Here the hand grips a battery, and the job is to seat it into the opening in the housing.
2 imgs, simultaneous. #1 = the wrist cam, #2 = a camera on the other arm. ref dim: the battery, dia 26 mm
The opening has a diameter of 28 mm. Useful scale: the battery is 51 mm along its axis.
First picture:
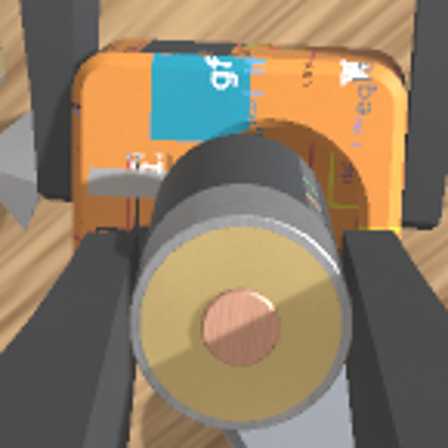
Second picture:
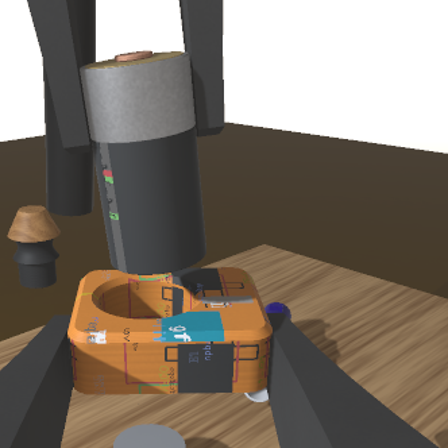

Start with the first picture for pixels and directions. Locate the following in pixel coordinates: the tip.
(240, 219)
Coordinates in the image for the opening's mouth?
(269, 217)
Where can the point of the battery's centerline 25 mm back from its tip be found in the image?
(240, 265)
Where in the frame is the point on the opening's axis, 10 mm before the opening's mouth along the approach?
(264, 233)
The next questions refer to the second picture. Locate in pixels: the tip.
(158, 256)
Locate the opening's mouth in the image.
(146, 294)
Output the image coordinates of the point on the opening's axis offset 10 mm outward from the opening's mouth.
(146, 261)
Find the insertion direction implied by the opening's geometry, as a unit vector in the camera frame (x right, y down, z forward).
[0.03, 0.90, 0.44]
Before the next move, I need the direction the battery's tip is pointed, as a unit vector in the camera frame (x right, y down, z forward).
[0.13, 0.89, 0.44]
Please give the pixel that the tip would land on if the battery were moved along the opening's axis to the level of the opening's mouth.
(159, 298)
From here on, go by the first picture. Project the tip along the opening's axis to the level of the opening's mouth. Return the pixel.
(248, 198)
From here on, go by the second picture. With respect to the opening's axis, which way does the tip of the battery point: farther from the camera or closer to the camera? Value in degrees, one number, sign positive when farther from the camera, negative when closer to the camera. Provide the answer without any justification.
1
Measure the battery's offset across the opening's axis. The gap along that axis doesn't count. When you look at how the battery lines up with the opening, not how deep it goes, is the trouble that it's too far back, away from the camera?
No
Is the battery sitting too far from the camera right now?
No
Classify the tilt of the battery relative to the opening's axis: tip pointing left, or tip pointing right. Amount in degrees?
6° right
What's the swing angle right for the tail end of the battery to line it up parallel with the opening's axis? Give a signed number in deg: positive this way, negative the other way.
6
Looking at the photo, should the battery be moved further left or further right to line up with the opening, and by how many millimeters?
Further left, 3.5 mm
